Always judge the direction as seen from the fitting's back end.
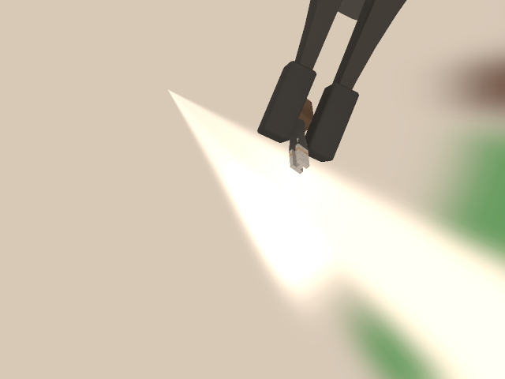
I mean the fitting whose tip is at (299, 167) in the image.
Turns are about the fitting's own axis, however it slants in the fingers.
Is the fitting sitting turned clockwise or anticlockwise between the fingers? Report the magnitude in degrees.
Anticlockwise, 15°
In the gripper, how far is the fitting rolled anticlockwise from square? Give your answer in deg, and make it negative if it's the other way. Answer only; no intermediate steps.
15
